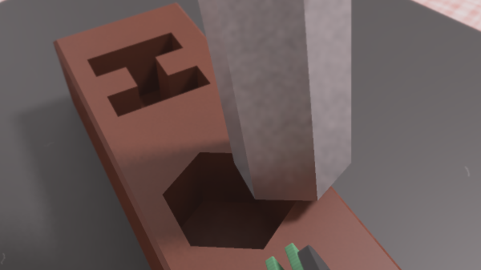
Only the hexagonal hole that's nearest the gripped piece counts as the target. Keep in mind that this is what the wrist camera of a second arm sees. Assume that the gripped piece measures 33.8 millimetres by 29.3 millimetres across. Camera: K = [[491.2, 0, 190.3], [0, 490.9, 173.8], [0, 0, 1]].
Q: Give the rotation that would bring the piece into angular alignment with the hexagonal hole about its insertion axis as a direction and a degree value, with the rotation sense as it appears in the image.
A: anticlockwise 7 deg
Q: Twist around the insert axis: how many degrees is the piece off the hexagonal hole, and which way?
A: 7°, clockwise
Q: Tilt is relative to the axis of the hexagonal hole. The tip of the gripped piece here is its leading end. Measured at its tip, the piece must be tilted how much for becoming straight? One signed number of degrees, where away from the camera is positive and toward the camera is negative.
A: +6°
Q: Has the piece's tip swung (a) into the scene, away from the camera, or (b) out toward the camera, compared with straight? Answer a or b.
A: b
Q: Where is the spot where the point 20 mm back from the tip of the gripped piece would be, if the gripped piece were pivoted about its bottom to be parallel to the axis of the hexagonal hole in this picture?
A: x=298, y=116
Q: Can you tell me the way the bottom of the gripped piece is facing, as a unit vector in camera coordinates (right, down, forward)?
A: [0.22, 0.70, 0.68]
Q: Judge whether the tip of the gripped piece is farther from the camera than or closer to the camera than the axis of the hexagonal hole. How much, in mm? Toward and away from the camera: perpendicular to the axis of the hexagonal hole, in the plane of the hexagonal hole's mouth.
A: 11.4 mm farther
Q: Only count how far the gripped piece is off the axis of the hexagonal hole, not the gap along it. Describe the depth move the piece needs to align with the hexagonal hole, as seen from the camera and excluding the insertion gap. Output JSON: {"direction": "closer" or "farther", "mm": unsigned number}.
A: {"direction": "closer", "mm": 11.4}
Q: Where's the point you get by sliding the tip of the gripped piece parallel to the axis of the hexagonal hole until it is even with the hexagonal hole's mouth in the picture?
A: x=289, y=171
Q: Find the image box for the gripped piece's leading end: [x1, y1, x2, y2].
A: [240, 133, 343, 200]
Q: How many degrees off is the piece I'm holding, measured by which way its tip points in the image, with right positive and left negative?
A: 10°
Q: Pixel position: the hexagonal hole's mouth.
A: x=229, y=196
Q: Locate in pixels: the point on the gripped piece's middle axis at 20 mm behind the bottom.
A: x=284, y=111
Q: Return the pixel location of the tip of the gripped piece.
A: x=290, y=165
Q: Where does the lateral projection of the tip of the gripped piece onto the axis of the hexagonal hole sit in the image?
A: x=229, y=190
